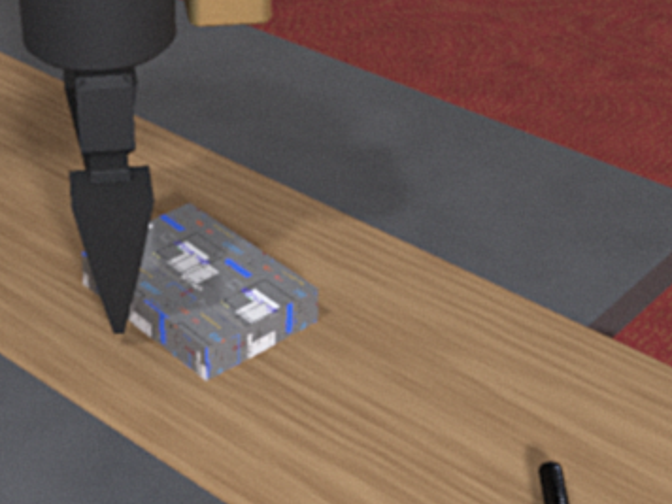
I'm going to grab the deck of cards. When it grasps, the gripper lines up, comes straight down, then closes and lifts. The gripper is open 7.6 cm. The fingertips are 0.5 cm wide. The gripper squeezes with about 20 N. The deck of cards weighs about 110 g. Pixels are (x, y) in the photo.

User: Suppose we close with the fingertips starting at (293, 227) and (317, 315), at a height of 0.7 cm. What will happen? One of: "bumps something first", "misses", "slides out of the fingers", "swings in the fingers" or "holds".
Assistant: slides out of the fingers
